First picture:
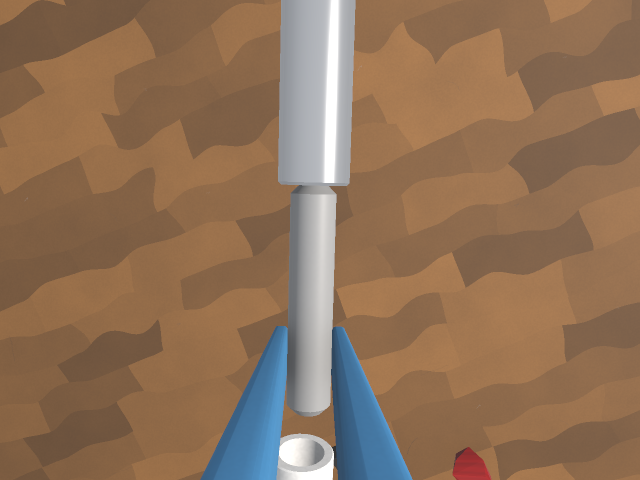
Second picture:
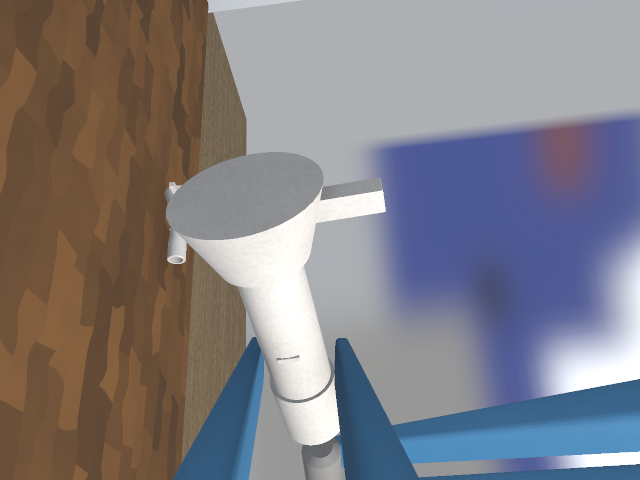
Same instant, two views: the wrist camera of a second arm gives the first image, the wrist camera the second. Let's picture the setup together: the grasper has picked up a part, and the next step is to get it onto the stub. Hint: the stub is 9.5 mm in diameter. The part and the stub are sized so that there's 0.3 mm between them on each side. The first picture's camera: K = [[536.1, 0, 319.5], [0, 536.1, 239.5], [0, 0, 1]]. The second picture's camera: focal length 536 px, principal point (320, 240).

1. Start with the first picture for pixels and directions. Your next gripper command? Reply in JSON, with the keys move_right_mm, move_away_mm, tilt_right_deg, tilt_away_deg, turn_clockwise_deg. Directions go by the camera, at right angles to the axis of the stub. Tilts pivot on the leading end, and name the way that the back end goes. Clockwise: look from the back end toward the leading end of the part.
{"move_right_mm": 1.2, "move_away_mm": -0.7, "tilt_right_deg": 1, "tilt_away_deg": -7, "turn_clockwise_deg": 0}

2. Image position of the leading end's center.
(301, 451)

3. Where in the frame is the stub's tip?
(308, 410)

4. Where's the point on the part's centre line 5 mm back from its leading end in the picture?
(300, 471)

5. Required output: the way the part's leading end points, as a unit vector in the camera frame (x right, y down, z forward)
[0.04, -0.97, -0.23]

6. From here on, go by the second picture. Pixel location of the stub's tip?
(320, 446)

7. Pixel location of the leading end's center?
(315, 418)

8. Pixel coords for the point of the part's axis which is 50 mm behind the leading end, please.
(263, 251)

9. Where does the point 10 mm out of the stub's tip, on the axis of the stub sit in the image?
(317, 422)

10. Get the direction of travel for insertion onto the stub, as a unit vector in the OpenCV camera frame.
[0.06, 0.79, 0.61]

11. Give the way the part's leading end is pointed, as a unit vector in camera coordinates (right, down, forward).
[0.18, 0.79, 0.58]

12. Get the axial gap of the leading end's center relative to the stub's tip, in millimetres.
9.8 mm

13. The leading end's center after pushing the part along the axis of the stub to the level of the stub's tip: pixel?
(318, 441)

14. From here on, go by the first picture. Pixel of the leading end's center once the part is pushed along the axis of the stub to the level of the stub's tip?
(302, 409)
